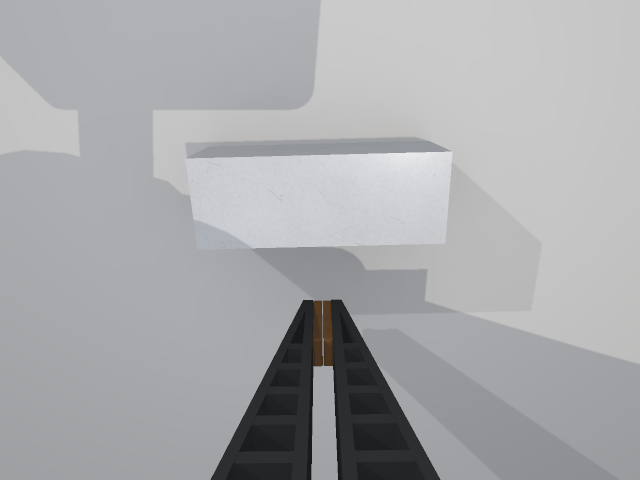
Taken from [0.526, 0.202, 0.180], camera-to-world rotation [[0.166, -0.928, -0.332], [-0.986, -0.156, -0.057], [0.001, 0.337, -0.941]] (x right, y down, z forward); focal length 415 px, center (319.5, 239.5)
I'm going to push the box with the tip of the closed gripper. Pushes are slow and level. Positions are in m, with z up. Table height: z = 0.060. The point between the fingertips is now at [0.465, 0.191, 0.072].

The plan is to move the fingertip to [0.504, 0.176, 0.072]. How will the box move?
It slides, and turns counterclockwise by about 25° (seen from above).

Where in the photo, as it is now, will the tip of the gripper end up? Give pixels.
[402, 195]

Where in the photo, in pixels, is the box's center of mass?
[319, 192]

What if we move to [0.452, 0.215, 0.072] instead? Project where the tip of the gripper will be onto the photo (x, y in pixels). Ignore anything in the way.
[237, 340]

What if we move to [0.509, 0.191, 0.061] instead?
[347, 160]

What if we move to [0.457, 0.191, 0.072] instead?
[317, 336]

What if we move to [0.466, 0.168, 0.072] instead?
[399, 322]
